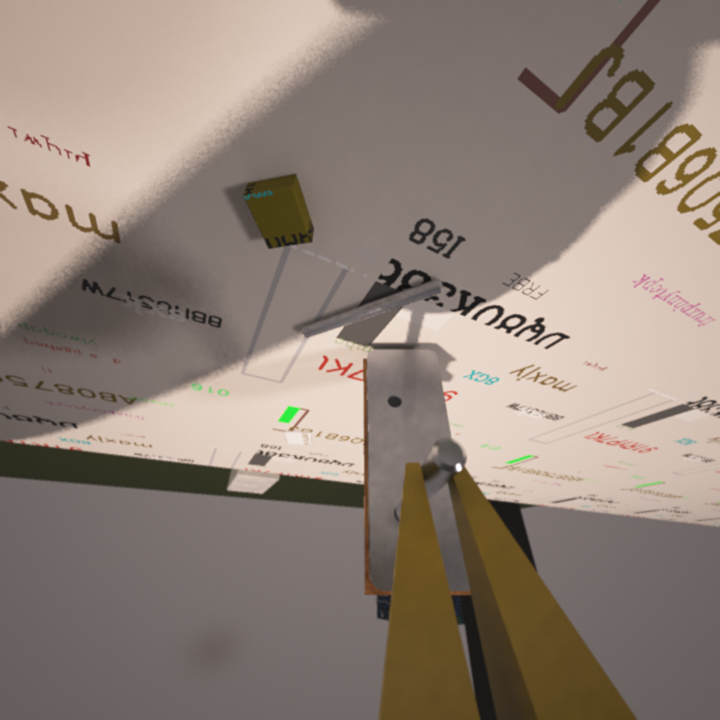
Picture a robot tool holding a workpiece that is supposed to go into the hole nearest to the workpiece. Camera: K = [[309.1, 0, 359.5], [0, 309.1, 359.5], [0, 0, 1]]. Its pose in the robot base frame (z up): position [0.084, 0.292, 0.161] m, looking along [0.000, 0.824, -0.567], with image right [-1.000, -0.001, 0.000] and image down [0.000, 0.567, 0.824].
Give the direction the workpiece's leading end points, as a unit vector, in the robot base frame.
[0.00, 1.00, -0.01]

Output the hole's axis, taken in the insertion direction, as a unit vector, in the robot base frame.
[0.00, 1.00, 0.00]

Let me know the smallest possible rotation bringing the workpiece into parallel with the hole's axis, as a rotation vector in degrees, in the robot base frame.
[1, 0, 0]

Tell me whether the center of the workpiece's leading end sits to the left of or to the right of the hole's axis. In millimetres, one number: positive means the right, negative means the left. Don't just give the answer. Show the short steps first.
Leading end at (404, 511), hole at (402, 513)
Gap along the axis ≈ 6.7 mm
Pushed straight in, it lands at (402, 513)
Its miss has a component of 0.1 px to the left
Scale that way ≈ 2.36 px/mm
Offset = 0.1 / 2.36 = 0.0 mm
Answer: 0.0

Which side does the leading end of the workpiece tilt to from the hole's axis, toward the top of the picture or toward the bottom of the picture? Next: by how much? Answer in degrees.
1 deg up

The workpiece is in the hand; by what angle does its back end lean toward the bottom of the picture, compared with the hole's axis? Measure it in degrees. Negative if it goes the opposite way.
+1
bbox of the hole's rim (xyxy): [393, 504, 411, 523]
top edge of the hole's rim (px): (402, 504)
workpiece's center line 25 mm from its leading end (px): (413, 499)
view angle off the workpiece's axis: 11 deg
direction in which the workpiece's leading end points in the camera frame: [0.00, 0.56, 0.83]
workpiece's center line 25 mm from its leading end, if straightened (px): (413, 498)
